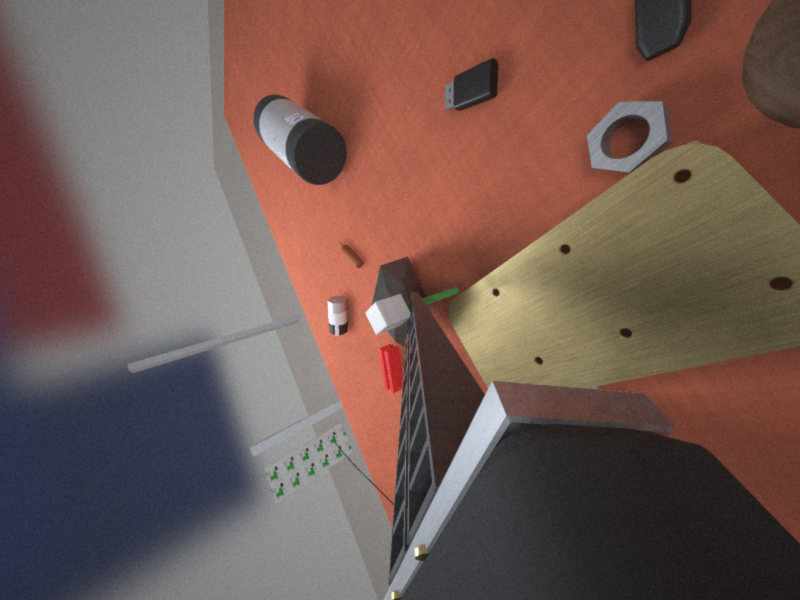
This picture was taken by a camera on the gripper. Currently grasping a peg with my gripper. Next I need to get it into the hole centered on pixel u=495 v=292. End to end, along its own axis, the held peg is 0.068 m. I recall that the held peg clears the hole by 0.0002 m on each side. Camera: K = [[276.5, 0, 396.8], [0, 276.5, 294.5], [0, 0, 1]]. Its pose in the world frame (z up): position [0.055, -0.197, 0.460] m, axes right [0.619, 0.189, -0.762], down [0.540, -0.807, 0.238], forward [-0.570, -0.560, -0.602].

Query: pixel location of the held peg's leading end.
(456, 290)
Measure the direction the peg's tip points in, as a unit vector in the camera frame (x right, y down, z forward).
[0.76, -0.24, 0.60]
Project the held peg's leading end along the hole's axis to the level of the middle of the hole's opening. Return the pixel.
(469, 285)
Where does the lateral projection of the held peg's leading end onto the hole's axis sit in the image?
(482, 298)
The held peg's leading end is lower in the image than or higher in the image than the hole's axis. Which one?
Higher
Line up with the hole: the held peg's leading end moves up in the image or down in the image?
Down
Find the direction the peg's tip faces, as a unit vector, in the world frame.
[0.00, 0.00, -1.00]
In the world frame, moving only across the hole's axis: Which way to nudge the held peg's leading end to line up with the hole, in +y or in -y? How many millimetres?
+y, 7 mm
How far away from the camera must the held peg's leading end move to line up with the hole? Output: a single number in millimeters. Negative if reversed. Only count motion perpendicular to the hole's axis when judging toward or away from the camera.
-18
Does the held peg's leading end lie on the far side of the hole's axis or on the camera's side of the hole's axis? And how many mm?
Far side, 18 mm
